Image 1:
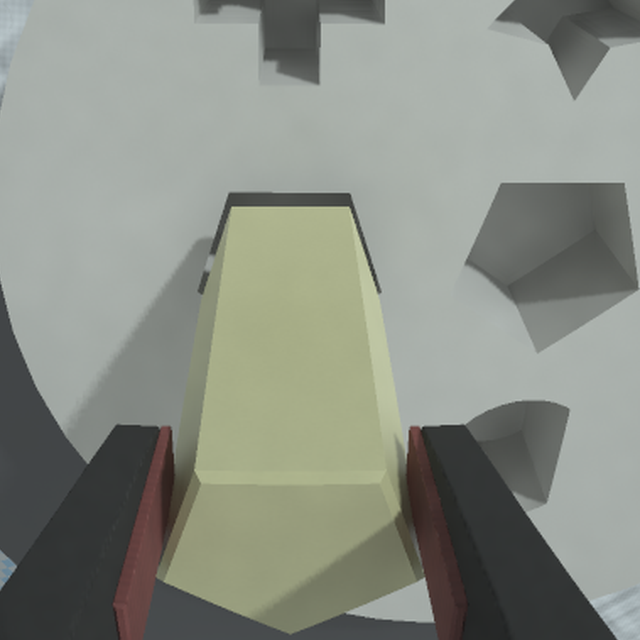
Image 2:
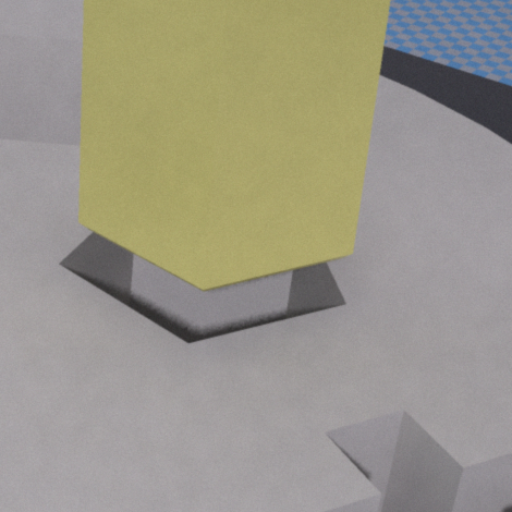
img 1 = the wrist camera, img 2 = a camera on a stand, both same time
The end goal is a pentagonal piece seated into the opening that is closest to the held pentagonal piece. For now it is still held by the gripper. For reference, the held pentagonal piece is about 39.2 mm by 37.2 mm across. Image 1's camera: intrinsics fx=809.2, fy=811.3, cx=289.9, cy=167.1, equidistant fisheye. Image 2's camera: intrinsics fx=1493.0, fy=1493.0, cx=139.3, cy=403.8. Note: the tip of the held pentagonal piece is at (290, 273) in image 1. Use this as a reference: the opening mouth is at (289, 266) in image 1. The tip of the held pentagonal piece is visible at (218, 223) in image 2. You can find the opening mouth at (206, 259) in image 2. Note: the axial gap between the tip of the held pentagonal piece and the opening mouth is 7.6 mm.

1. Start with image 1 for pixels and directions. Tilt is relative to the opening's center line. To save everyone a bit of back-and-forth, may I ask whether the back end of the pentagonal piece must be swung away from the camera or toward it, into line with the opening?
Toward
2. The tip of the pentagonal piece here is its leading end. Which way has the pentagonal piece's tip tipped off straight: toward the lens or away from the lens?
Toward the lens, by 2.0°.
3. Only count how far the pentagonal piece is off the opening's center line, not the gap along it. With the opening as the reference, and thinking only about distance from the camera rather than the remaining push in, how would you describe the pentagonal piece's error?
Closer to the camera than the target
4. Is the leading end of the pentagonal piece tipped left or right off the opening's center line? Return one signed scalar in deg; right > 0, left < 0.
-0.5
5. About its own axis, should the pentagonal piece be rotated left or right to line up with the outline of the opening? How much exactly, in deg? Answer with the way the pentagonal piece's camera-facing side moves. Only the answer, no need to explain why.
0.0 degrees
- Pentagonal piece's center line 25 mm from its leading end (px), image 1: (290, 341)
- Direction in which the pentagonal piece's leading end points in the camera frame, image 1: [0.00, -0.40, 0.92]
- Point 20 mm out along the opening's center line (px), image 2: (220, 139)
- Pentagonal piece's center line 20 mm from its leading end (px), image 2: (229, 96)
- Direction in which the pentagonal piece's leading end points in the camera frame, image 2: [-0.04, 0.81, 0.59]
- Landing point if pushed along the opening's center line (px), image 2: (213, 268)
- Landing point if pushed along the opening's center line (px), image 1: (290, 256)
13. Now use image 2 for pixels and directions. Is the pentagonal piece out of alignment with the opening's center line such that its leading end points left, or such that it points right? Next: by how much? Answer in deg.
1.5 degrees right
